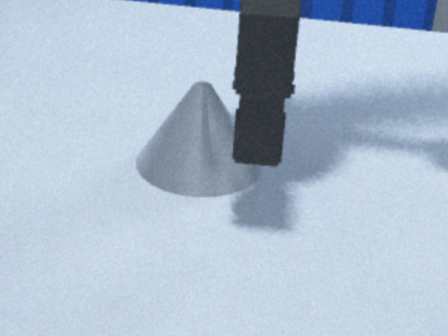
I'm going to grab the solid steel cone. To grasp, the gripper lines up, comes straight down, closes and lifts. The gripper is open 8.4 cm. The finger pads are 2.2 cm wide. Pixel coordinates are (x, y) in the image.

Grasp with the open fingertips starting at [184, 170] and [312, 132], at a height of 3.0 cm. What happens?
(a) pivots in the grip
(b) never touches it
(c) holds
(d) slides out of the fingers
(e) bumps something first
b
